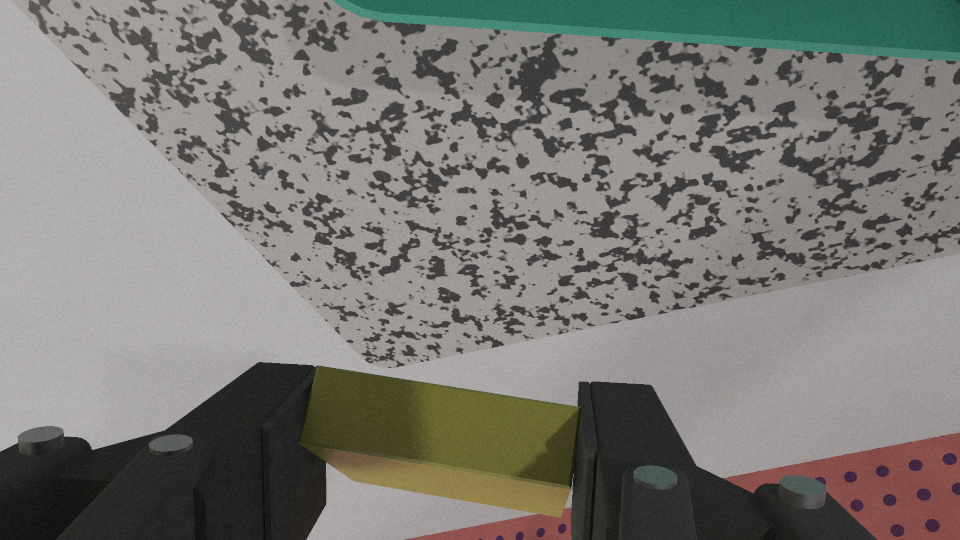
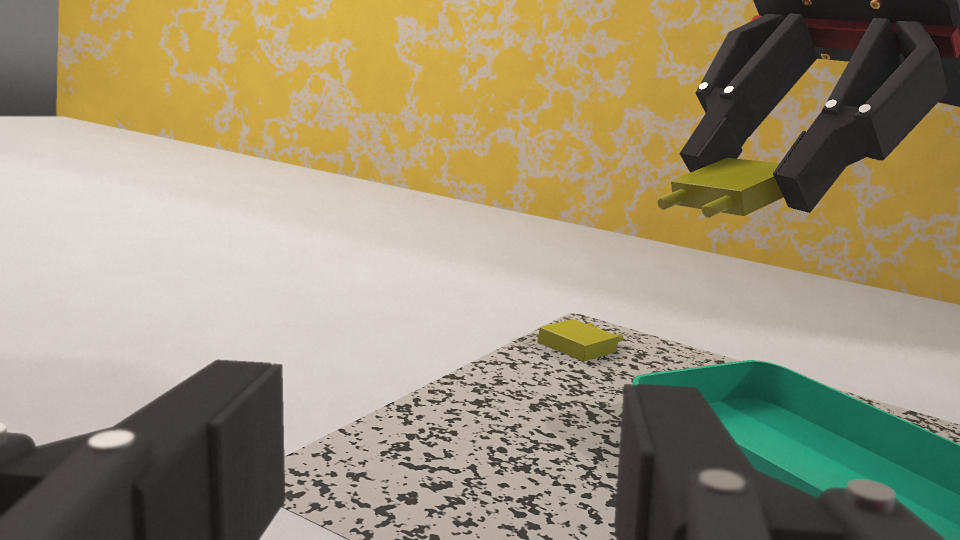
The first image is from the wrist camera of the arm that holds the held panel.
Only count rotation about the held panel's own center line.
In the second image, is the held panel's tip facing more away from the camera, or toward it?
toward

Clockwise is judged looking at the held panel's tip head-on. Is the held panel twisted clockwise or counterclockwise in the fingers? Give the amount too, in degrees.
6° counterclockwise

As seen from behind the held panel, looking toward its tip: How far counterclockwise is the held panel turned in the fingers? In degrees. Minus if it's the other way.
-6

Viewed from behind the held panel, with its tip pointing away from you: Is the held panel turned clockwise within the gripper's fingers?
yes
